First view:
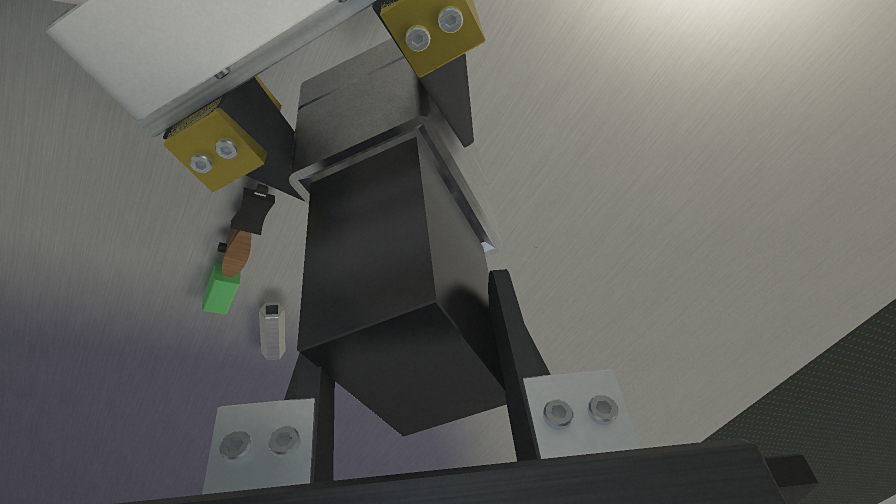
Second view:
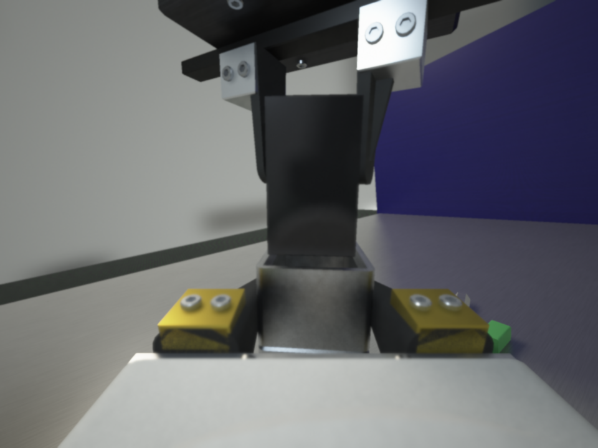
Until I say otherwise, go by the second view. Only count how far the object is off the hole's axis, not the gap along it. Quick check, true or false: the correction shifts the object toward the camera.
False

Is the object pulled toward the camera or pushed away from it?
pulled

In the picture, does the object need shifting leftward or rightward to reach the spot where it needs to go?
It needs shifting rightward.

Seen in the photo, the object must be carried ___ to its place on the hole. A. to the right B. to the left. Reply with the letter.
A

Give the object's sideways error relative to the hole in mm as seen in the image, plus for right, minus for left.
-1.3 mm
